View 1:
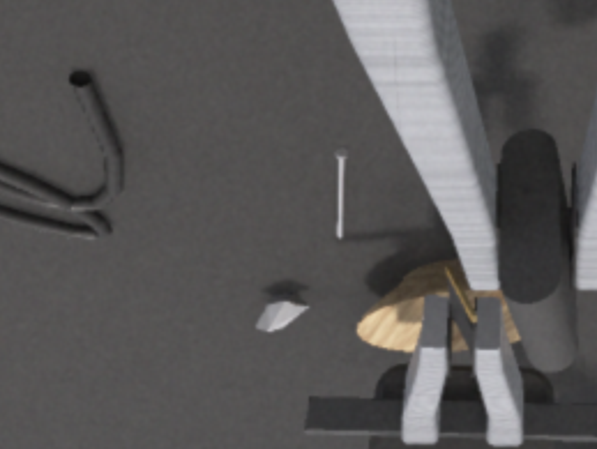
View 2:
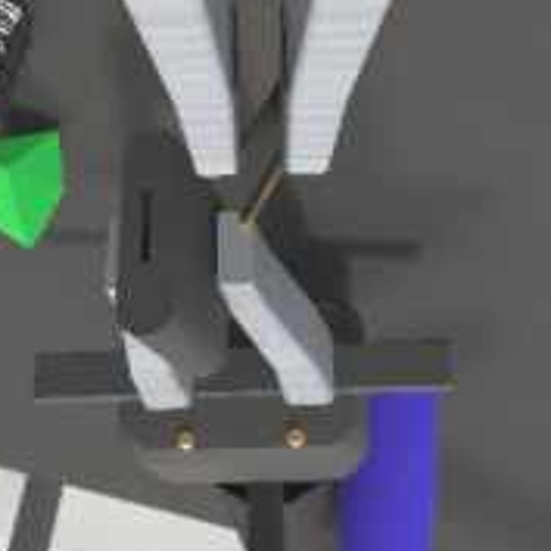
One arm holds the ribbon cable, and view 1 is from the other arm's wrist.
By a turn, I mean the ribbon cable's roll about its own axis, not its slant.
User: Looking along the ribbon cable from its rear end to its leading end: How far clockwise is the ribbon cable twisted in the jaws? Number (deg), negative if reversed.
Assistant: 28.3
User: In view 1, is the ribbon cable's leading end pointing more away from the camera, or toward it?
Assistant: Toward
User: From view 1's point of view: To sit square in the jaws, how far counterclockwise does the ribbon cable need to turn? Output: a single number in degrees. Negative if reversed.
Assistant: -28.3
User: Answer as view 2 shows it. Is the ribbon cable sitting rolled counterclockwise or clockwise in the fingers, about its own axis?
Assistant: Clockwise
